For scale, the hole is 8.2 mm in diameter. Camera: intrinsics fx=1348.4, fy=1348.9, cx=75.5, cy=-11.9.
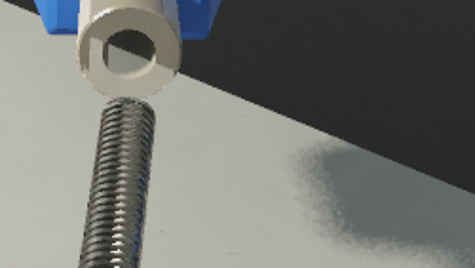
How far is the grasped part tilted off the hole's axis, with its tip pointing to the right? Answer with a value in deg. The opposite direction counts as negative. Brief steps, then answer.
Tip at [129, 114]
20 mm back along its center line: [114, 223]
If it were straight, that would be at [129, 184]
The difference has a component of 15.7 px to the left
At about 7.66 px/mm, that's 15.7 / 7.66 = 2.0 mm
Its tail end leans asin(2.0 / 20) = 6° that way, so its tip points to the right
Answer: 6

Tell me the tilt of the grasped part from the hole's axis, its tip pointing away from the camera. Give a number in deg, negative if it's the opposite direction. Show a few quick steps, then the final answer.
Tip at [129, 114]
20 mm back along its center line: [114, 223]
If it were straight, that would be at [129, 184]
The difference has a component of 44.1 px further from the camera
At about 6.7 px/mm, that's 44.1 / 6.7 = 6.6 mm
Its tail end leans asin(6.6 / 20) = 19° that way, so its tip points nearer to the camera
Answer: -19

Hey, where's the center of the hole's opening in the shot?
[129, 54]

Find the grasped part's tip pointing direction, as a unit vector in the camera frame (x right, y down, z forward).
[0.12, -0.65, 0.75]

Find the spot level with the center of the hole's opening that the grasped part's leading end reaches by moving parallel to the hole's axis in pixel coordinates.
[128, 71]

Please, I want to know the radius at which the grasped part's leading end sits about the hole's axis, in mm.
2.8
